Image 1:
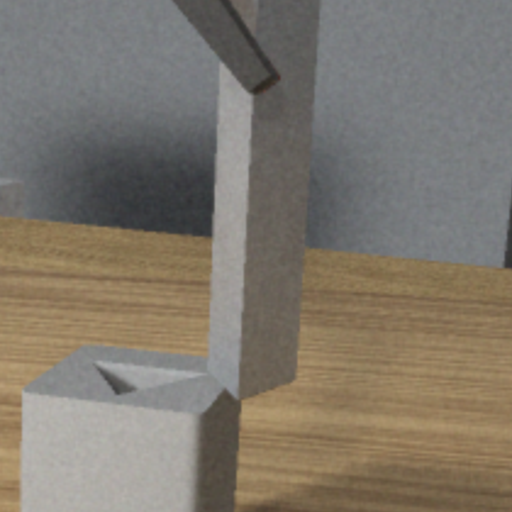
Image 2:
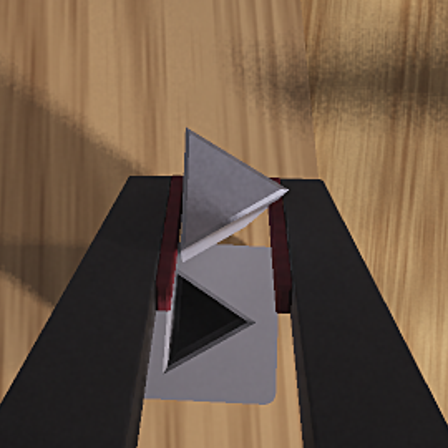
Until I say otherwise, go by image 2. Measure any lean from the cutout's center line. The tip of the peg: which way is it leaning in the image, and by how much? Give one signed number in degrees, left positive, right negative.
3°

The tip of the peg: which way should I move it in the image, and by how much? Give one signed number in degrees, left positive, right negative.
-3°

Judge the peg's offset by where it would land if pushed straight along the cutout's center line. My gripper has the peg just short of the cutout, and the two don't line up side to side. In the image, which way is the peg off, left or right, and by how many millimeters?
Right, 1.4 mm

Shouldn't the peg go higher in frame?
No
